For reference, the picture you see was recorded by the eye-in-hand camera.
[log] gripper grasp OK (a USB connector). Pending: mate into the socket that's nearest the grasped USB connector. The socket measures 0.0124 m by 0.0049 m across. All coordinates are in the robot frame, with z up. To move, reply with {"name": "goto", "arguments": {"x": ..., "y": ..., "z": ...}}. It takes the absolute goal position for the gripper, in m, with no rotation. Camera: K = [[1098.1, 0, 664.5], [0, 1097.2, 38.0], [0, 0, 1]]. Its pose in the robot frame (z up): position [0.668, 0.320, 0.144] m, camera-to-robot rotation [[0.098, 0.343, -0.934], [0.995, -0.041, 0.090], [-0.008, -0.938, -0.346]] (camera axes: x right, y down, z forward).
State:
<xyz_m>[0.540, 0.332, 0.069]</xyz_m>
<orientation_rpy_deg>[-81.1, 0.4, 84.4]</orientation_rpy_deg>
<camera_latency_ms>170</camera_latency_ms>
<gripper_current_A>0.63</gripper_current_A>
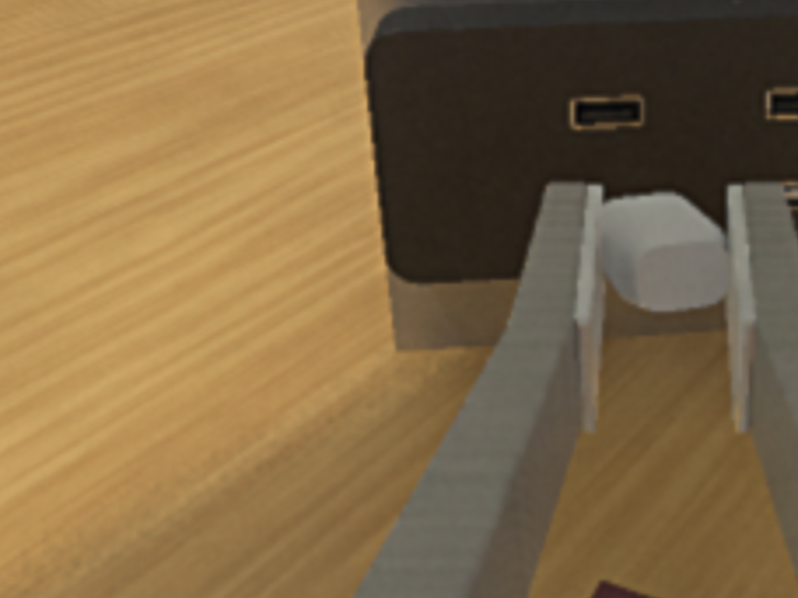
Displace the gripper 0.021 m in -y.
{"name": "goto", "arguments": {"x": 0.540, "y": 0.311, "z": 0.069}}
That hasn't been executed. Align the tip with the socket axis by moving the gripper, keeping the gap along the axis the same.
{"name": "goto", "arguments": {"x": 0.540, "y": 0.331, "z": 0.068}}
